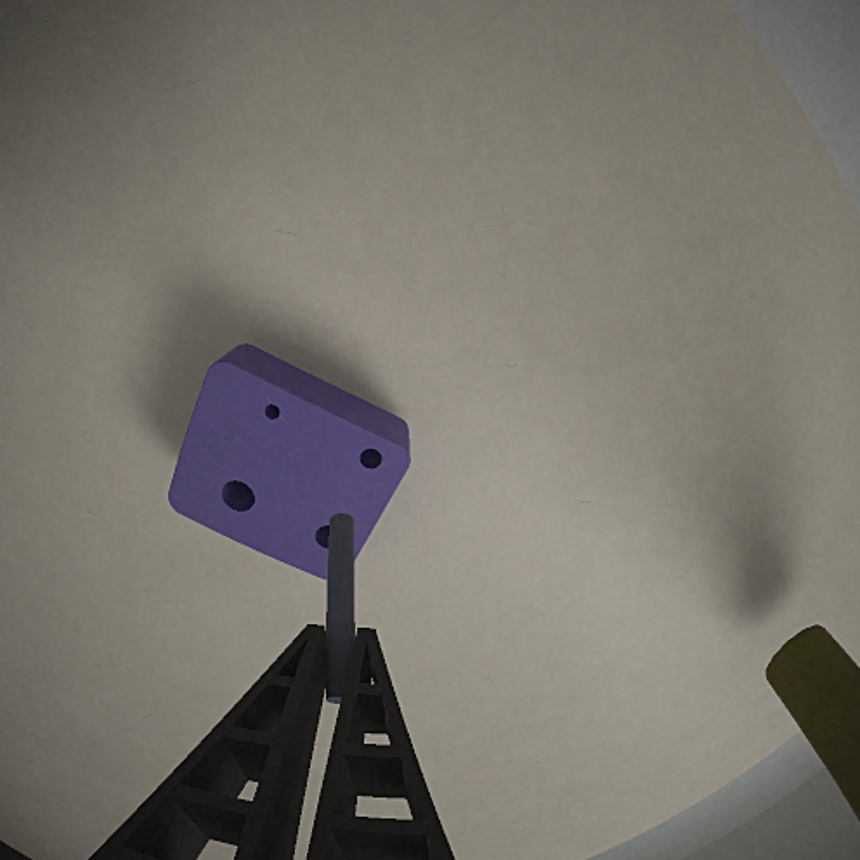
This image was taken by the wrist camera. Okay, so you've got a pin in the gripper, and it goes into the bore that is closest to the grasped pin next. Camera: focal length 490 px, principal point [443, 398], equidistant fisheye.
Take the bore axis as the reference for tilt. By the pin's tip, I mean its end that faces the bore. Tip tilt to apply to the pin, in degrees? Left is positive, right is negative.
-5.9°

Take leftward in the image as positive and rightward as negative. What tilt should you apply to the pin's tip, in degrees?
-5.9°

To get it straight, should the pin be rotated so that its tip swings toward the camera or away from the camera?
Away from the camera
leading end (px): [342, 520]
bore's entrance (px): [370, 458]
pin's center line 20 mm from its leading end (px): [340, 589]
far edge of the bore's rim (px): [369, 468]
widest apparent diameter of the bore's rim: 22 px
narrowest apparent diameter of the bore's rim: 20 px
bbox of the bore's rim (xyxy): [359, 448, 382, 468]
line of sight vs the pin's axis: 54.3°
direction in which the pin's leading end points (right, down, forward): [-0.11, -0.64, 0.76]
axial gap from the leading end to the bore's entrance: 3.89 cm
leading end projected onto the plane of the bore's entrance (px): [354, 455]
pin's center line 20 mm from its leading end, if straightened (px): [333, 569]
